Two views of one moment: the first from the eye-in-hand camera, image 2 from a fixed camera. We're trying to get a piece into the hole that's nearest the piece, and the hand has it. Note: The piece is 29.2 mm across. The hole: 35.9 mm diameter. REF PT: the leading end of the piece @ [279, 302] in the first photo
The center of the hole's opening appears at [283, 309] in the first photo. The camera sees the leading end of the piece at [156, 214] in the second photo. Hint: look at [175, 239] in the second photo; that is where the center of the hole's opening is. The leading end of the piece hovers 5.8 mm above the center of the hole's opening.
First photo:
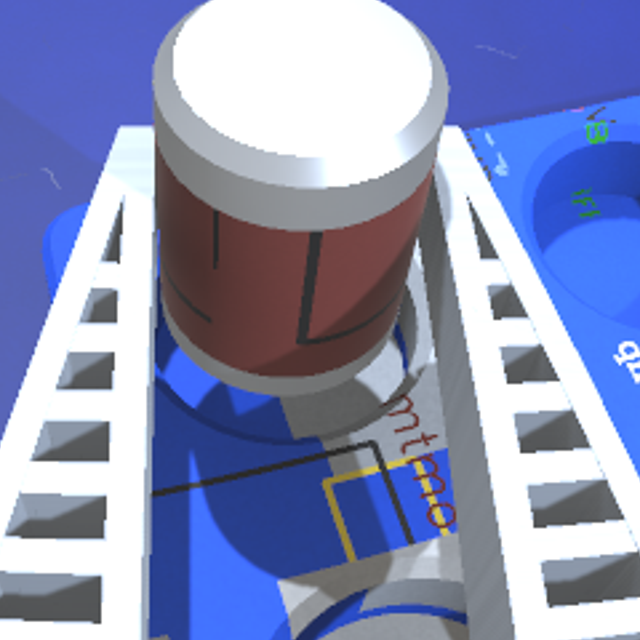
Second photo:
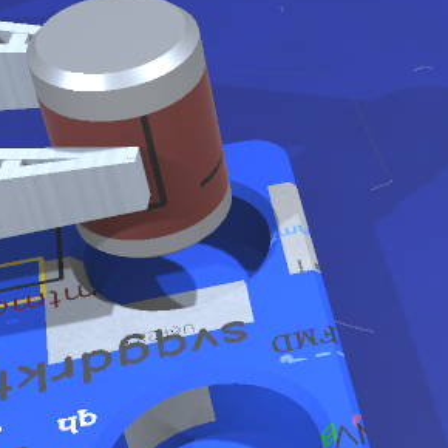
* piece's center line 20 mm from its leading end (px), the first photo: [290, 198]
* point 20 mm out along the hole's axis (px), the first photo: [293, 212]
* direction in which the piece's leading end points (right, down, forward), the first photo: [0.00, 0.71, 0.71]
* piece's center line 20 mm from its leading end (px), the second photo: [135, 129]
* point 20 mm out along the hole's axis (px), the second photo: [156, 157]
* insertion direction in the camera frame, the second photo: [0.00, 0.75, 0.66]
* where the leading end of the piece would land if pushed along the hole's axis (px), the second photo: [161, 236]
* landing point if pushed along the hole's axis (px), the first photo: [277, 328]

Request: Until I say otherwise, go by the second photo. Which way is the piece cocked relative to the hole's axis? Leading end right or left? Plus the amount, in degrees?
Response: 0°

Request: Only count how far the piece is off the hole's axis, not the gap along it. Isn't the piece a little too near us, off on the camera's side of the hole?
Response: No

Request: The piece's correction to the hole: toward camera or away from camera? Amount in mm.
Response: Toward camera, 1.8 mm.

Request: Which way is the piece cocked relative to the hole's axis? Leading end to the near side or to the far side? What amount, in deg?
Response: 0°

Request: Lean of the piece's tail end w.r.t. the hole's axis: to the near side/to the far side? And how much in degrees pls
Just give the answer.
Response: 0°

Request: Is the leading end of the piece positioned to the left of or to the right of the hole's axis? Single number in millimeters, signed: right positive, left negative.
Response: -2.5

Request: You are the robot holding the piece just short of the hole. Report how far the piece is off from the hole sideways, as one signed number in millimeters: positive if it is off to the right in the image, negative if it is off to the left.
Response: -2.5 mm

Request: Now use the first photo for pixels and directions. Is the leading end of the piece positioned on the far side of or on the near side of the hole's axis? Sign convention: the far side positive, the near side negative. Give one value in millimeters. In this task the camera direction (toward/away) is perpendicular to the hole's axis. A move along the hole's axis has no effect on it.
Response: -3.0
